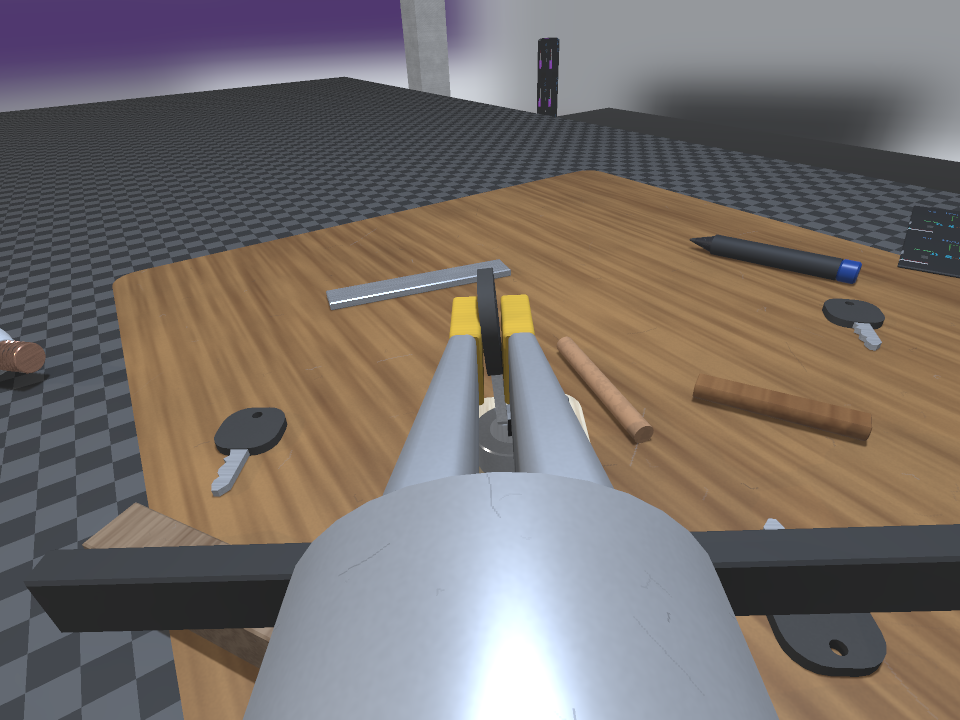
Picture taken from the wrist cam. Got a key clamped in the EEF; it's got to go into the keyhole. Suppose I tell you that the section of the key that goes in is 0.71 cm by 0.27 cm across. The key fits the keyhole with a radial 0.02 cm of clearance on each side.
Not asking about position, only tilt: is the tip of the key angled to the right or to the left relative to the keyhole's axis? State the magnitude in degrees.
0 degrees

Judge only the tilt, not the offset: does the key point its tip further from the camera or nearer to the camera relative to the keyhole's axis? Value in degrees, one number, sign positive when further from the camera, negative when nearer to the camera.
0

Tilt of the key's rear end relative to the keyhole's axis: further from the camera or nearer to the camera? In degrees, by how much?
0 degrees

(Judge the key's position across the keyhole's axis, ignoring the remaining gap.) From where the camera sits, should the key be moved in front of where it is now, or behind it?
behind

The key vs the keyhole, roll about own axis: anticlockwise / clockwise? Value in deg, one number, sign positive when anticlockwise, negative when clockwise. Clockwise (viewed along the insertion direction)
0

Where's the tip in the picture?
x=502, y=421

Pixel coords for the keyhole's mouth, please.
x=512, y=427

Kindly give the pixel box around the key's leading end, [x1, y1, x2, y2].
[497, 418, 508, 424]

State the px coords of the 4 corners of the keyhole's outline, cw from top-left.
x=507, y=419, x=517, y=418, x=519, y=435, x=508, y=436

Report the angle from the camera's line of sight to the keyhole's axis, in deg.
50 degrees

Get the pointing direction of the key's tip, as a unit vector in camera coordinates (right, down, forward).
[0.12, 0.83, 0.54]

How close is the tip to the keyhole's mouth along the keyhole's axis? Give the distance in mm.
3.1 mm

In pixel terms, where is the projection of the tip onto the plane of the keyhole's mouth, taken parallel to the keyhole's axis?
x=503, y=430

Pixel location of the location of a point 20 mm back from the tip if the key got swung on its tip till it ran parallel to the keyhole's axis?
x=495, y=362
